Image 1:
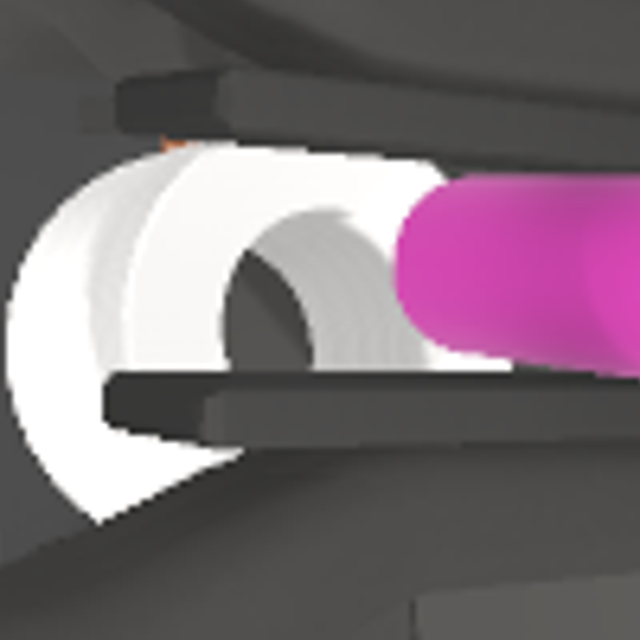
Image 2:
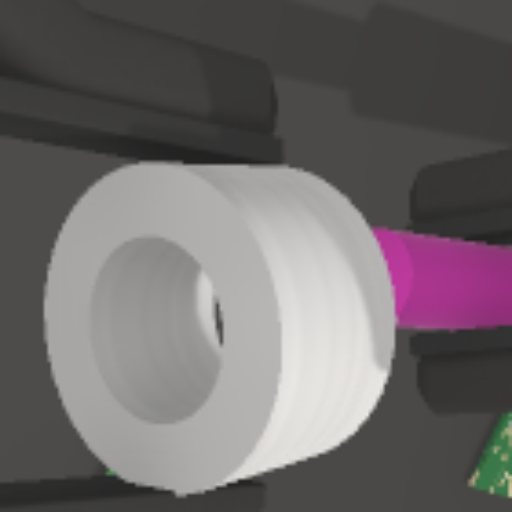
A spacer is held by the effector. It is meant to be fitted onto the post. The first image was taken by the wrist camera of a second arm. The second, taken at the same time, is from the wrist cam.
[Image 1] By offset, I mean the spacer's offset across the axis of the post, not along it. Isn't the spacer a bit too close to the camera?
Yes
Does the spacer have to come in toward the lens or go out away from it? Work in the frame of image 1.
out
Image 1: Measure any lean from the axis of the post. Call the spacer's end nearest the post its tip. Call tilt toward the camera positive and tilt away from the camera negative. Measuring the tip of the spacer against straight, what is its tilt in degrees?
-7°
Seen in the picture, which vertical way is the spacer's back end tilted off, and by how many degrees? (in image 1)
Down, 9°
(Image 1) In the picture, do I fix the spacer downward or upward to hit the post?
Fix it upward in the picture.
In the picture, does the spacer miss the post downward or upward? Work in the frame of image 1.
It misses downward in the picture.
